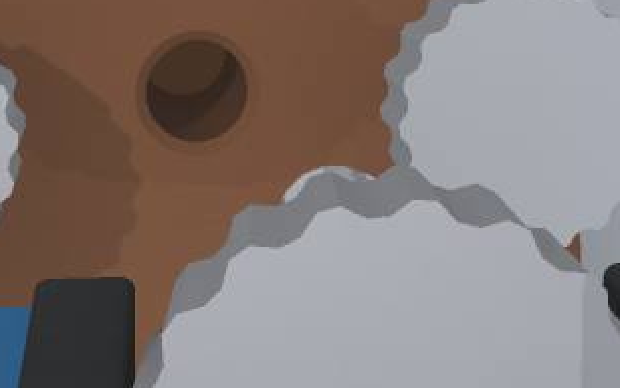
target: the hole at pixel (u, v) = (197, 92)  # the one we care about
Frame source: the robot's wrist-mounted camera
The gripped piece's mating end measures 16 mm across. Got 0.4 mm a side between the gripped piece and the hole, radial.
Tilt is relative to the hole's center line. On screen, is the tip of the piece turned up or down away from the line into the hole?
down
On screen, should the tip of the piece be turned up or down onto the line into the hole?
up
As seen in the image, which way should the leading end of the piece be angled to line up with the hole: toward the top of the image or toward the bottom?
top
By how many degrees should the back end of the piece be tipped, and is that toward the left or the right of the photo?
5.8°, toward the right.
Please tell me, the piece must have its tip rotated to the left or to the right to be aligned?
To the left.
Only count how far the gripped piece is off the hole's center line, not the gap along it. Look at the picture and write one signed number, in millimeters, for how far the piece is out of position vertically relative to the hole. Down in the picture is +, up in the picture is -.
+9.6 mm
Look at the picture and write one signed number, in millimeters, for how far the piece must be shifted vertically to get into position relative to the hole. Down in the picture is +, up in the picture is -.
-9.6 mm
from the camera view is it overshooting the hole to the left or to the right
to the right
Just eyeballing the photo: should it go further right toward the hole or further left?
It should go further left.
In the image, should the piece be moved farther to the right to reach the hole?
No
